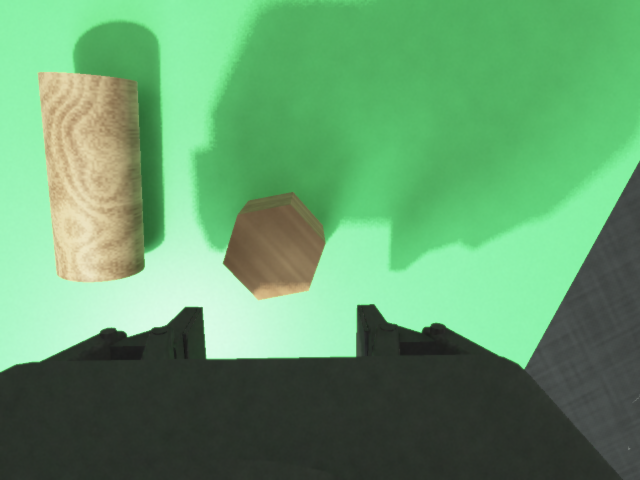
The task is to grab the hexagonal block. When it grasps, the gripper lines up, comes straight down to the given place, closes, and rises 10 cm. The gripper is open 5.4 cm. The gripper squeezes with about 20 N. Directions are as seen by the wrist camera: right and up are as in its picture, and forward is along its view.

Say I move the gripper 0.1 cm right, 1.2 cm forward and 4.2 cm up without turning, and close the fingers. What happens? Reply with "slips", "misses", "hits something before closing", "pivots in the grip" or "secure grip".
secure grip

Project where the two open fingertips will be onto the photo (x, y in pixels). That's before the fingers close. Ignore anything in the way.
(214, 217) and (355, 216)

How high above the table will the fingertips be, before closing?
1.8 cm

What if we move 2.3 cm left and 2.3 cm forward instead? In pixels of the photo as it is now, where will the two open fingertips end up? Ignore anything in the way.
(163, 322) and (296, 320)

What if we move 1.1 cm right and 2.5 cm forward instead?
(247, 321) and (377, 319)
